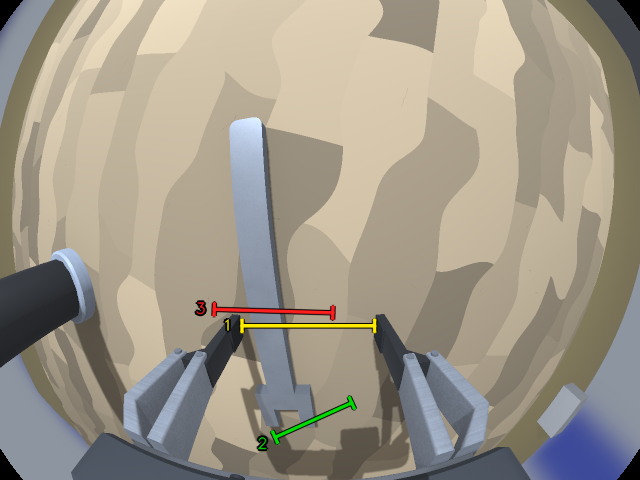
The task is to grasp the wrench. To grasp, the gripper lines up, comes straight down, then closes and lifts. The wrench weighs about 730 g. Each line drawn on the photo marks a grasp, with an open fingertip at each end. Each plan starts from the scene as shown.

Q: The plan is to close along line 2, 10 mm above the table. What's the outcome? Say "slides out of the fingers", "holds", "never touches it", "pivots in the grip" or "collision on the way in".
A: pivots in the grip

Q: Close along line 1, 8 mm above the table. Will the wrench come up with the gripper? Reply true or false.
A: true

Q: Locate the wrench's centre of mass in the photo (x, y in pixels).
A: (268, 324)
